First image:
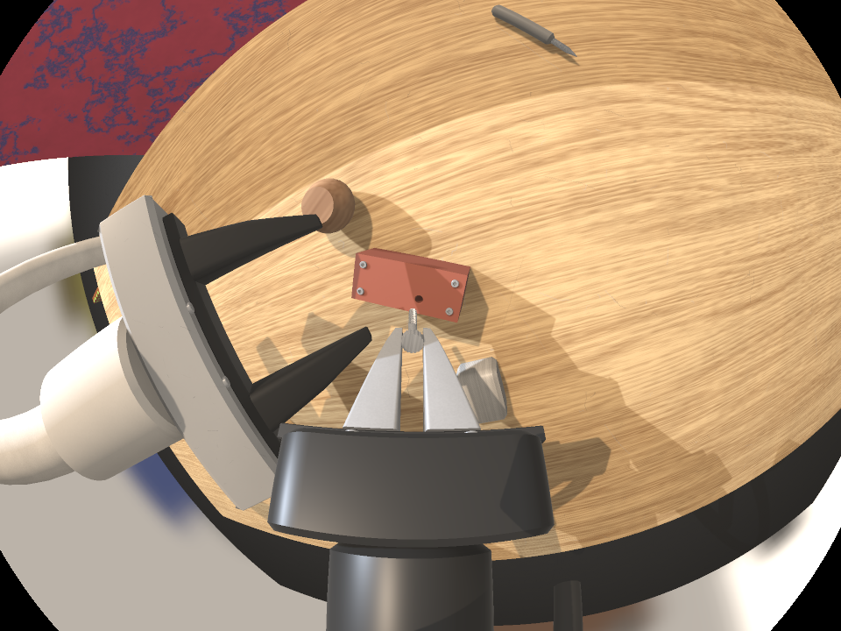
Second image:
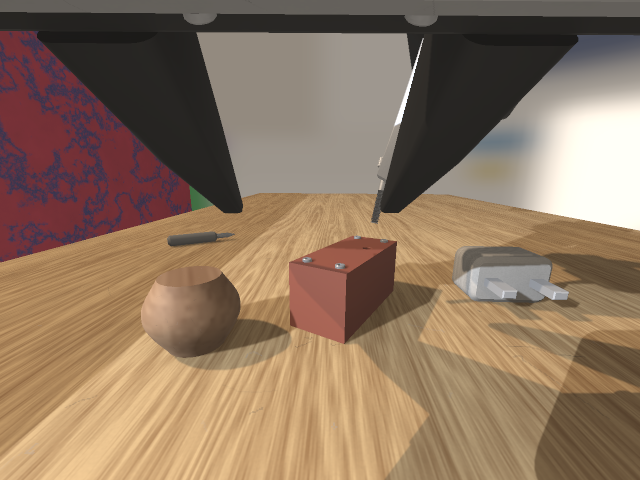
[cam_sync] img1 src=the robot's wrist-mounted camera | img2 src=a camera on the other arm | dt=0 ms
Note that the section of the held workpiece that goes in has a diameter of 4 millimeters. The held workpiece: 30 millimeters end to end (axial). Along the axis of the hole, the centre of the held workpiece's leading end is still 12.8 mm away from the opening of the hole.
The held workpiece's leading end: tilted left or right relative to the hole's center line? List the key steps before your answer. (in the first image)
Leading end at (412, 311)
30 mm back along its center line: (412, 343)
If it were straight, that would be at (395, 333)
The difference has a component of 16.4 px right
At about 2.34 px/mm, that's 16.4 / 2.34 = 7.0 mm
Its tail end leans asin(7.0 / 30) = 13° that way, so its leading end points left
Final answer: Left
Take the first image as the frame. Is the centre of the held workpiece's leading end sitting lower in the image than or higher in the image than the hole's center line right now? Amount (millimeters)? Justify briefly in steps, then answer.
Leading end at (412, 311), hole at (418, 299)
Gap along the axis ≈ 12.8 mm
Pushed straight in, it lands at (418, 304)
Its miss has a component of 4.9 px down in the image
Scale that way ≈ 1.77 px/mm
Offset = 4.9 / 1.77 = 2.8 mm
Final answer: 2.8 mm lower
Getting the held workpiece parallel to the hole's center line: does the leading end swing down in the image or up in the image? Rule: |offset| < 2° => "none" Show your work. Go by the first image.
Leading end at (412, 311)
30 mm back along its center line: (412, 343)
If it were straight, that would be at (395, 333)
The difference has a component of 9.1 px down in the image
At about 2.22 px/mm, that's 9.1 / 2.22 = 4.1 mm
Its tail end leans asin(4.1 / 30) = 8° that way, so its leading end points up in the image
Final answer: Down
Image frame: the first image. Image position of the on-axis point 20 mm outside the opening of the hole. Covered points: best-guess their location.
(409, 310)
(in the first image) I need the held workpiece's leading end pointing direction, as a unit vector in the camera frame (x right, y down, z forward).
[0.00, -0.44, 0.90]
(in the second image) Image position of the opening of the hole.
(367, 248)
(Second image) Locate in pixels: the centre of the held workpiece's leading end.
(374, 223)
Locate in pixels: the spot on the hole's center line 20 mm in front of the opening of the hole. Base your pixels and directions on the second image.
(369, 207)
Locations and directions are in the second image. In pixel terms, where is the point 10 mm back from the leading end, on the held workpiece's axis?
(379, 202)
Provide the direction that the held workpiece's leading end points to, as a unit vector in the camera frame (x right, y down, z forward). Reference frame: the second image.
[-0.22, 0.97, 0.08]
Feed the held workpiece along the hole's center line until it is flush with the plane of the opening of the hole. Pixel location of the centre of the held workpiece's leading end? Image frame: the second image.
(372, 248)
